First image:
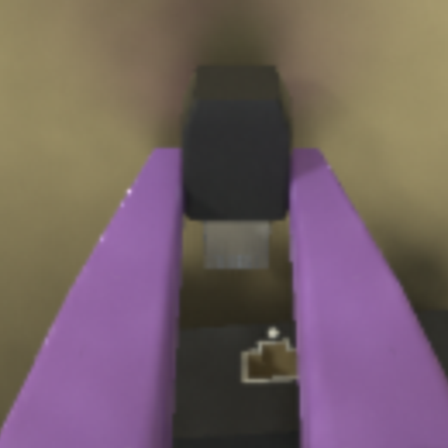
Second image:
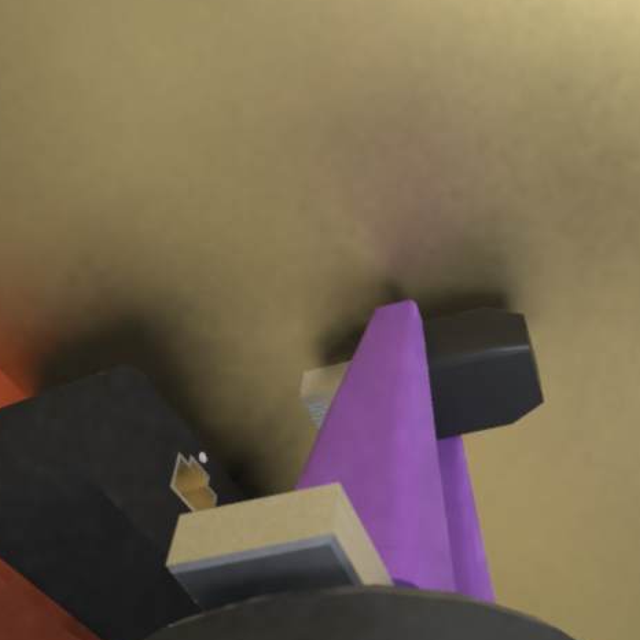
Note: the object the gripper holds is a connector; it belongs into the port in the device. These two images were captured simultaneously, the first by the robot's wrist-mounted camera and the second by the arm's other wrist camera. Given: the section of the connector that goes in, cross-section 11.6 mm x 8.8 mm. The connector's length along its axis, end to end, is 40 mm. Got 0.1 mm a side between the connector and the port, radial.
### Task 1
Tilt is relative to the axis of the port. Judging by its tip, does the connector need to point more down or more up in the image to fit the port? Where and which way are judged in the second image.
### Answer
down
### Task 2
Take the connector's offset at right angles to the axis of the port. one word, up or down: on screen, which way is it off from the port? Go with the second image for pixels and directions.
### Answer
up
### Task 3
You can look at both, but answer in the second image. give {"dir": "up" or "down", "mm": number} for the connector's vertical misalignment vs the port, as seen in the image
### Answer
{"dir": "up", "mm": 7.9}
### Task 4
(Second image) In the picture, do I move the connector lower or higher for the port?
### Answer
Move it lower in the picture.
